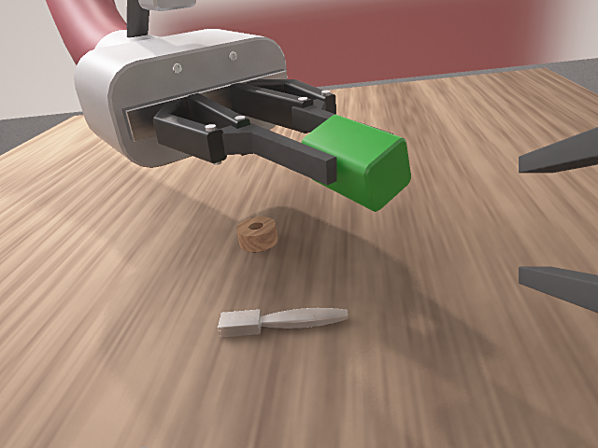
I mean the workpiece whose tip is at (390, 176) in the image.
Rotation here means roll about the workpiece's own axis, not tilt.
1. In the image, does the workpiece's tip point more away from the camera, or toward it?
Toward

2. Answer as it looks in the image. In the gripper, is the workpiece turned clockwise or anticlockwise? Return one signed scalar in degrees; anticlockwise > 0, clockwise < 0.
18

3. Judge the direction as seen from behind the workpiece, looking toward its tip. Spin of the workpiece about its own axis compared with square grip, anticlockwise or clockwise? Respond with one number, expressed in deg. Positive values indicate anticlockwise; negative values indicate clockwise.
-18

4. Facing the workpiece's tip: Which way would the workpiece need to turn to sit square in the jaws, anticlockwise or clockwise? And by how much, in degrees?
18° clockwise
